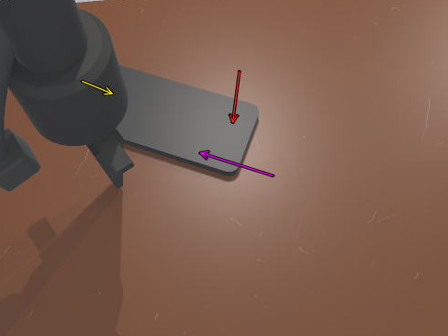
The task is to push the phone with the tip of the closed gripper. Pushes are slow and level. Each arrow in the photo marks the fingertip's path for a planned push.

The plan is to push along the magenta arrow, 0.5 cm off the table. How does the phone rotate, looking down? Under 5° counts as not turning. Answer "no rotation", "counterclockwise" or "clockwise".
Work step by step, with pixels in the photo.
The push goes from (273, 175) to (200, 152).
In the photo, it goes mostly left.
The center of mass is at (170, 118).
The push's line passes below the center of mass.
Pushing left, below the center of mass, turns it clockwise.
Answer: clockwise
